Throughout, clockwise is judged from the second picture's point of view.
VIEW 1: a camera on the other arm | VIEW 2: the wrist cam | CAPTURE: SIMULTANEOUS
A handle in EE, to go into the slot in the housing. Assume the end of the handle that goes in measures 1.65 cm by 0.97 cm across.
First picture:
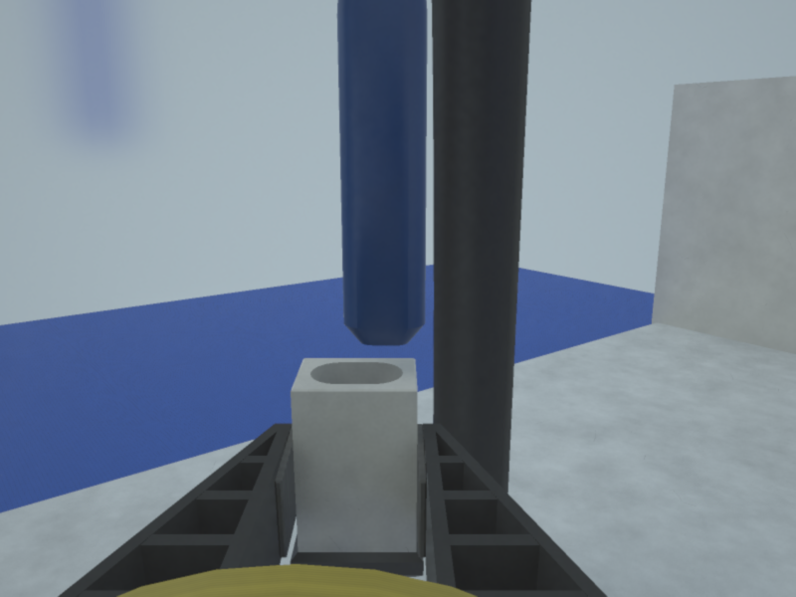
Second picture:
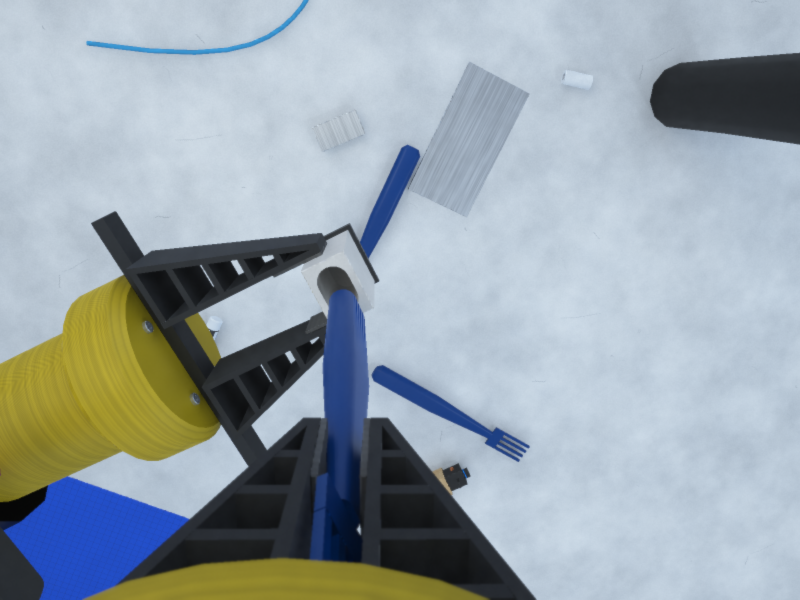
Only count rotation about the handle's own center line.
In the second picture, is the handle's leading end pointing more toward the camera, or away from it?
Away
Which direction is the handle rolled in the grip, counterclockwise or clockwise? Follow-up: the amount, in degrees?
Counterclockwise, 23 deg
